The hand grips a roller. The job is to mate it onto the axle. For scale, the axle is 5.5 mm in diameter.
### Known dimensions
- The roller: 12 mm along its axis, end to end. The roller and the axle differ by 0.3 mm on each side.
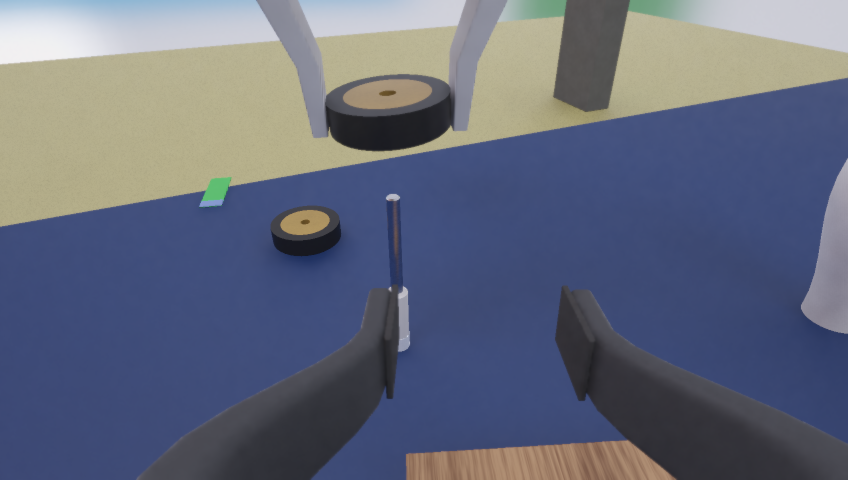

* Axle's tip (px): (392, 196)
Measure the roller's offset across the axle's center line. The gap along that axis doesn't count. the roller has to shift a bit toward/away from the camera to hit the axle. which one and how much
away, 2.3 mm
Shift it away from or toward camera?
Away
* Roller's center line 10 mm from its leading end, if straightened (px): (390, 98)
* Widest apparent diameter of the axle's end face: 11 px
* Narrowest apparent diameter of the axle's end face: 5 px
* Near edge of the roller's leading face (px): (392, 151)
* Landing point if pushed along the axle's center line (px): (394, 199)
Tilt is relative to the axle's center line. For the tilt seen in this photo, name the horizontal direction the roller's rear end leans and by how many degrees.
Left, 4°
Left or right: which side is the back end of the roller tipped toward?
Left
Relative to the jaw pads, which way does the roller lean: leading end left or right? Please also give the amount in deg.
4° right
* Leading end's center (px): (391, 126)
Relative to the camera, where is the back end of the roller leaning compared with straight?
Toward the camera
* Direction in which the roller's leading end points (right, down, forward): [0.07, 0.82, 0.57]
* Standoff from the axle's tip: 2.97 cm
